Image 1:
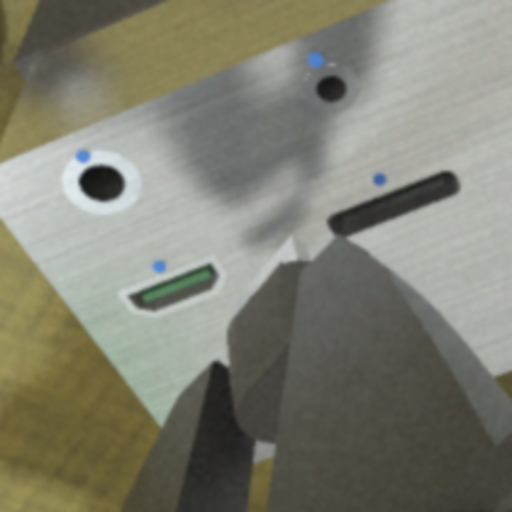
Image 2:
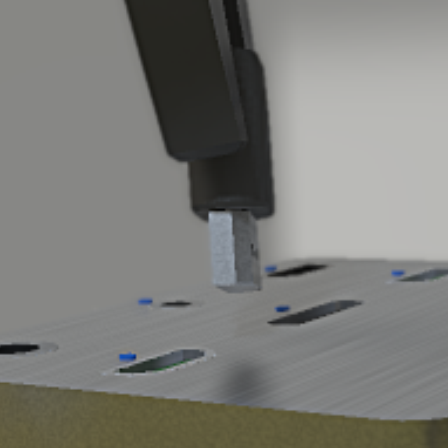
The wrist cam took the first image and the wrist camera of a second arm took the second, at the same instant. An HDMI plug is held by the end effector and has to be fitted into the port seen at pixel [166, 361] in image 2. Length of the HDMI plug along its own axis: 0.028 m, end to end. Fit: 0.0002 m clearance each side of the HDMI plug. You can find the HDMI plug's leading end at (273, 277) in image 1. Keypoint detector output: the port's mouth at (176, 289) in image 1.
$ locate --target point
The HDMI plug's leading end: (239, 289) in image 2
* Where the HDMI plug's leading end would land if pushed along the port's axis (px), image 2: (241, 337)
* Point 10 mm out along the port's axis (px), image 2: (161, 273)
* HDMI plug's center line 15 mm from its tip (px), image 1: (283, 333)
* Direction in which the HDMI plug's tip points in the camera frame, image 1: [-0.16, -0.31, 0.94]
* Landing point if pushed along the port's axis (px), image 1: (273, 251)
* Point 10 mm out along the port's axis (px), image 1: (170, 336)
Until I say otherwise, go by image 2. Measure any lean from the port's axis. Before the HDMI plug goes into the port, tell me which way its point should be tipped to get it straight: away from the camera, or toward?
Away
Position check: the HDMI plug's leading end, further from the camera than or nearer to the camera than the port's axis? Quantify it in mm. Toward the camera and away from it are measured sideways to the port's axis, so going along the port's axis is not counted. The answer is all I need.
13.9 mm further
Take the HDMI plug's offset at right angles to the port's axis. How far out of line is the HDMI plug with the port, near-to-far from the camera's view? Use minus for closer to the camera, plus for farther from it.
+13.9 mm
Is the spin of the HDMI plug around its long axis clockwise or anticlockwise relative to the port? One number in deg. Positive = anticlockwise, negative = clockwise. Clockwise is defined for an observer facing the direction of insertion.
25
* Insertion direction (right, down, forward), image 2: [0.05, 0.99, 0.10]
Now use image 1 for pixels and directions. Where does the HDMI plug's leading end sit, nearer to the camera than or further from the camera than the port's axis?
Nearer
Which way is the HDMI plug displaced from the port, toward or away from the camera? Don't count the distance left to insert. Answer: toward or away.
toward
